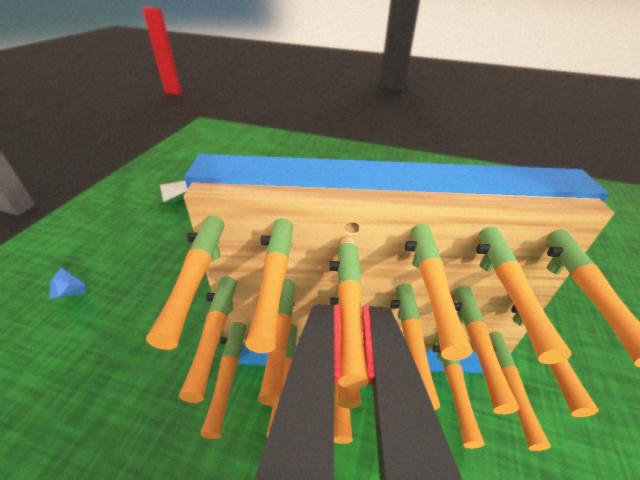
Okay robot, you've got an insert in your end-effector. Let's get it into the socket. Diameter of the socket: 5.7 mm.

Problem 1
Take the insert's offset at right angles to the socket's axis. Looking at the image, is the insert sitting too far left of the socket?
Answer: Yes

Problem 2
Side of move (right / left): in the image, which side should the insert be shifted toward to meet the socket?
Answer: Right

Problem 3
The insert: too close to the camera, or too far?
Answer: Too far

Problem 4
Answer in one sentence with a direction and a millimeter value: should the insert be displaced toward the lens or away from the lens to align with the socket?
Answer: It should be displaced 5 mm toward the lens.

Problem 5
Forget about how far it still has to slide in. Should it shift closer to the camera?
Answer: Yes
